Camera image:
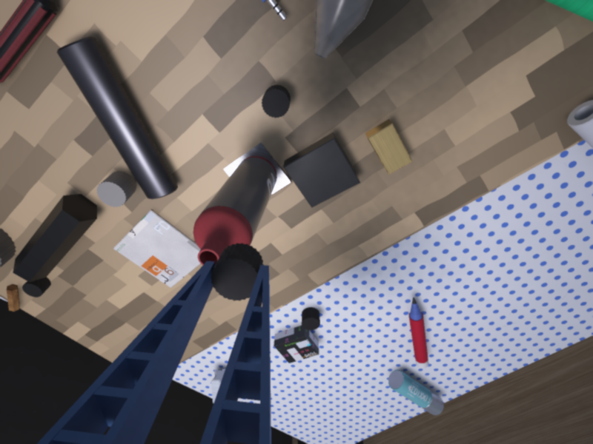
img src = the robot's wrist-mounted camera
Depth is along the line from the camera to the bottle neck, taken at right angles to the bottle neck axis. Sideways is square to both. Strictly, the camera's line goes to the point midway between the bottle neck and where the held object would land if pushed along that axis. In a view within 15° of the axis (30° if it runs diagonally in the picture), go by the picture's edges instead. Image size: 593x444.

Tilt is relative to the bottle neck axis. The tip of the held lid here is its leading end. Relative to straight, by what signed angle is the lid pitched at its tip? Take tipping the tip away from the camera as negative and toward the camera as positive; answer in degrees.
-8°
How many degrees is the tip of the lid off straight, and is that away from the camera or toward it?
8°, away from the camera
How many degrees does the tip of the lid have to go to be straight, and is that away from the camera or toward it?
8°, toward the camera
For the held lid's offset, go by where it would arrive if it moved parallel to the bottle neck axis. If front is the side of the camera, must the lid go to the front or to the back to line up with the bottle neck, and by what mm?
To the back, 16.4 mm.
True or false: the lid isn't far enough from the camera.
True
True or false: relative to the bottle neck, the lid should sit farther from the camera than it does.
True
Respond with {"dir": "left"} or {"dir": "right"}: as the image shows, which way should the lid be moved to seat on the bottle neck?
{"dir": "left"}
